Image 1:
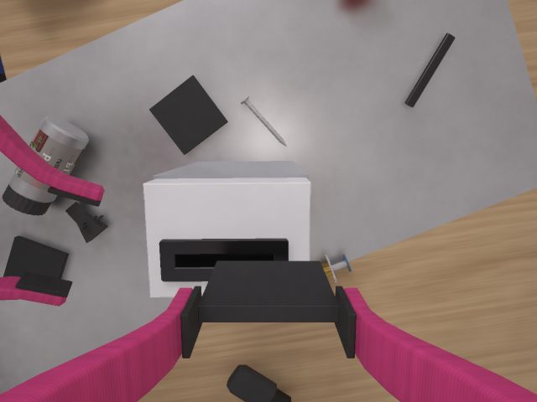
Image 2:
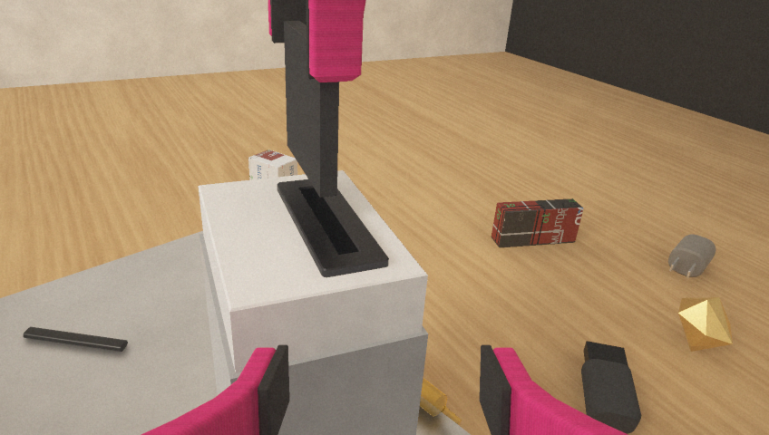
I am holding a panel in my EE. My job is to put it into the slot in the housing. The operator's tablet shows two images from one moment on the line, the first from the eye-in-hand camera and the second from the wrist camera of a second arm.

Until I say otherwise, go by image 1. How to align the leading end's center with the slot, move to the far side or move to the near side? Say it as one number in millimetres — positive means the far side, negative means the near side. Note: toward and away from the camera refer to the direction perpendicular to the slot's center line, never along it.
3.9
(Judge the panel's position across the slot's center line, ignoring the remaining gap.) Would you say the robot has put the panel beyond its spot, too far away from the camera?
No
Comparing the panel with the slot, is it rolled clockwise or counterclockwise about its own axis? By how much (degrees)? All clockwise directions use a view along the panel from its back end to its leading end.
clockwise, 0.4°
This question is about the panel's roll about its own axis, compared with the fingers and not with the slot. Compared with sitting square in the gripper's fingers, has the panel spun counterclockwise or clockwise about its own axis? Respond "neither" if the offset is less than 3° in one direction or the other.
neither
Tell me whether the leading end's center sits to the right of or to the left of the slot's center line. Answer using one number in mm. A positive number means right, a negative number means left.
20.9
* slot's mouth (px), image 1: [224, 261]
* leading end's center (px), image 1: [268, 266]
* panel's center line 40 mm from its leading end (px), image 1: [268, 305]
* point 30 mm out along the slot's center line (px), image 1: [215, 285]
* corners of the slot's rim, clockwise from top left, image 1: [174, 255], [273, 254], [273, 267], [175, 267]
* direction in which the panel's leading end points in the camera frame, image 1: [0.00, -0.16, 0.99]
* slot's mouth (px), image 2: [326, 216]
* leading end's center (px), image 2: [309, 168]
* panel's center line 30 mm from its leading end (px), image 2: [309, 86]
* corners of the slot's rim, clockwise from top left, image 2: [299, 187], [316, 186], [359, 250], [339, 253]
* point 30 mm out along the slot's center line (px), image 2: [327, 131]
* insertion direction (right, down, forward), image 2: [-0.06, 0.88, 0.47]
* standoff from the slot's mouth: 8.4 mm
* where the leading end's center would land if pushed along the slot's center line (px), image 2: [310, 189]
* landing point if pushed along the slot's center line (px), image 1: [268, 260]
